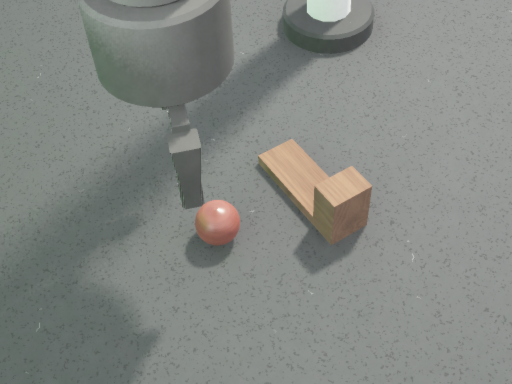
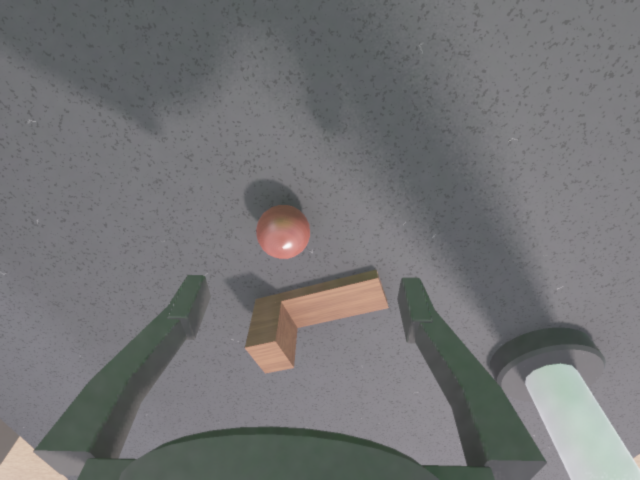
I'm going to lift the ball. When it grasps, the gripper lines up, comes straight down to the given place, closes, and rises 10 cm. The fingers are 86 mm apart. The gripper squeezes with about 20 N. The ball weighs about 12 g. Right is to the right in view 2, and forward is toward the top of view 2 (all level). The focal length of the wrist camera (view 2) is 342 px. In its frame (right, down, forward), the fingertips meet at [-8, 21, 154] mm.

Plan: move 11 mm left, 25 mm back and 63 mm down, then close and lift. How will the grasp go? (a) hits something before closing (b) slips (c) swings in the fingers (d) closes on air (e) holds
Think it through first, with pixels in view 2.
Open fingertips: [226, 243] and [360, 245]
Their height above the table: 20 mm
Way in: clear.
The fingers overlap it by 14 mm from their tips.
Width at the pads: 32 mm
Once gripped, the pads press on it about 15° from head-on.
Weight: about 12 g
Center of mass: [283, 231], 8 mm horizontally from the middle of where it's gripped
The pads can hold that.
Answer: e

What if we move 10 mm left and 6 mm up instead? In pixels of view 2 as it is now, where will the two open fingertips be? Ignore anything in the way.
[182, 296] and [379, 298]

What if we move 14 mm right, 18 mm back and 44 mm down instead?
[258, 255] and [406, 256]
